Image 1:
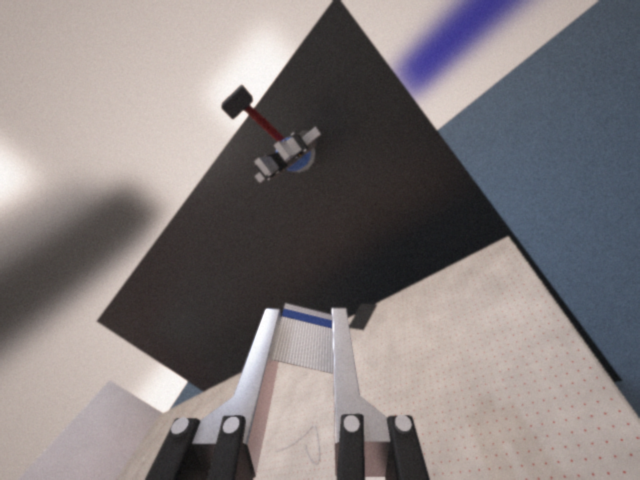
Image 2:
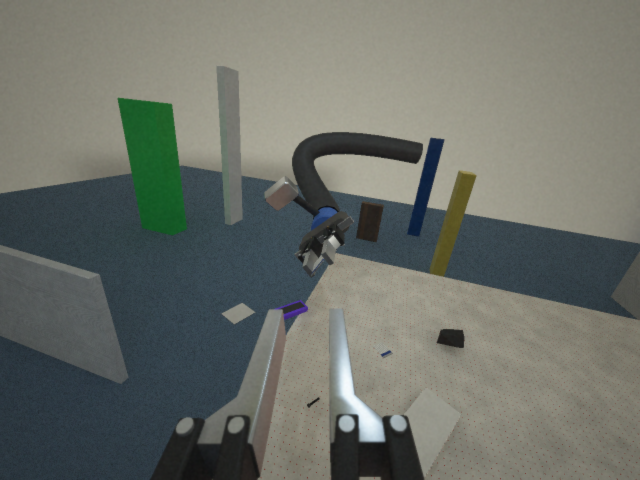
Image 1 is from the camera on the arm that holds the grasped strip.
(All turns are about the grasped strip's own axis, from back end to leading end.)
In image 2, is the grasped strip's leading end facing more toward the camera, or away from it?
toward
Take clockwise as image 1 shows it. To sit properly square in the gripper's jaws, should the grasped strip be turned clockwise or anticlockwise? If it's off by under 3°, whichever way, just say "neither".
anticlockwise
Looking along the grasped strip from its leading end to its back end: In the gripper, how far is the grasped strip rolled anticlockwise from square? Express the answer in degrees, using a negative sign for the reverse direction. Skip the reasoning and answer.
18
